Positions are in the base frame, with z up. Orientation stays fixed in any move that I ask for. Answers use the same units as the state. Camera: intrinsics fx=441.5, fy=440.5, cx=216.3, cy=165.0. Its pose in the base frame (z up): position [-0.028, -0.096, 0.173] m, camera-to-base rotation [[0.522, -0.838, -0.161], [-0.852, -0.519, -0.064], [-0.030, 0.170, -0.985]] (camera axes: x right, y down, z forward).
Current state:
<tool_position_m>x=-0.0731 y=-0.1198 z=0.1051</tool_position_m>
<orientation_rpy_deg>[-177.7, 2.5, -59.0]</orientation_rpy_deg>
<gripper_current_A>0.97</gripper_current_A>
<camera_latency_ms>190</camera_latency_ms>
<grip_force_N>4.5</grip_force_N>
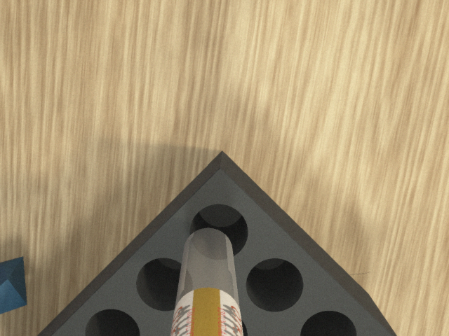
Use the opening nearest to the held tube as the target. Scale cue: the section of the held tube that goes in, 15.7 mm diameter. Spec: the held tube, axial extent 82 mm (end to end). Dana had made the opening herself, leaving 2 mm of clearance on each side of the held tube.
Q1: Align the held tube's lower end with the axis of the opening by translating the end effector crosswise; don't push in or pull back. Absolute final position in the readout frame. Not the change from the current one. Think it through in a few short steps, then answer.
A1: Now at x=-0.0731 y=-0.1198 z=0.1051
Move by x=0.0050 y=-0.0008 z=0.0000
x: -0.0731 + 0.0050 = -0.0681
y: -0.1198 - 0.0008 = -0.1206
z: 0.1051 + 0.0000 = 0.1051
Answer: x=-0.0681 y=-0.1206 z=0.1051
